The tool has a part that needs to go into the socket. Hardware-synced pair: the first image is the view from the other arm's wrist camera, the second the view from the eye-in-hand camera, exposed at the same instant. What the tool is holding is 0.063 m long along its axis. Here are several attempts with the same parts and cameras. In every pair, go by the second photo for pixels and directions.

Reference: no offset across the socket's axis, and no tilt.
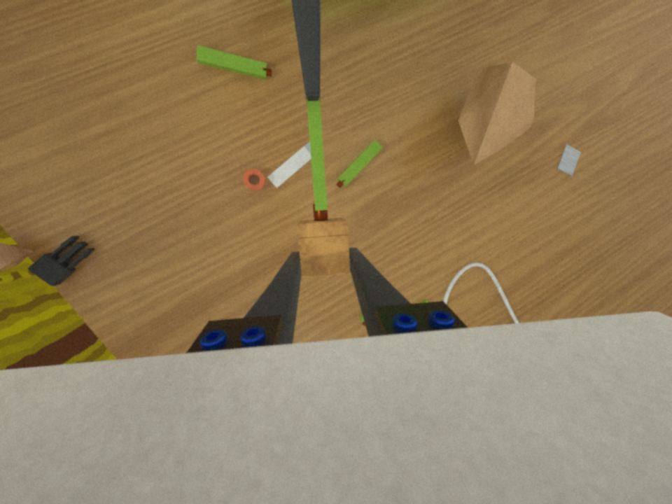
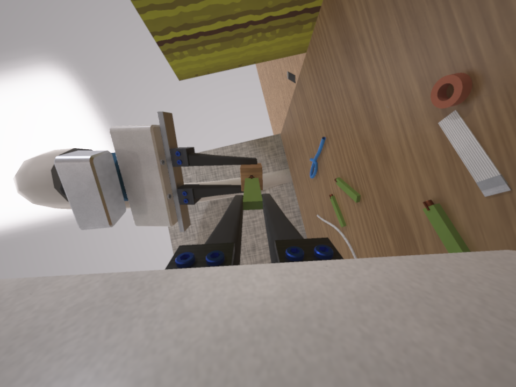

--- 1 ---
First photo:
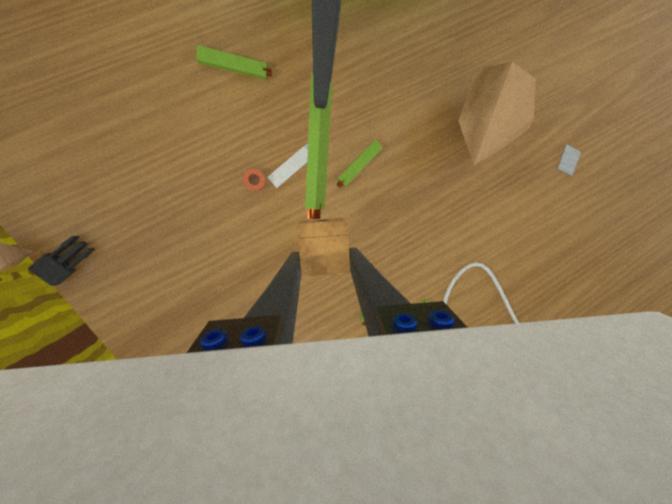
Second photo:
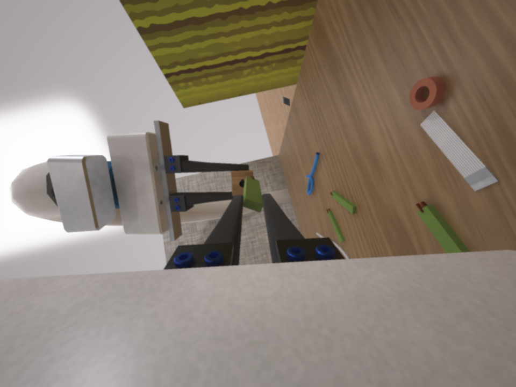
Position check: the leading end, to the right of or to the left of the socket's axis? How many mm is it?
right, 8.4 mm
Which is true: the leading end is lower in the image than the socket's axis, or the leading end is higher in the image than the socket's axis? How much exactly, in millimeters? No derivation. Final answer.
higher, 3.9 mm
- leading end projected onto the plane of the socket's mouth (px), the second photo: (251, 179)
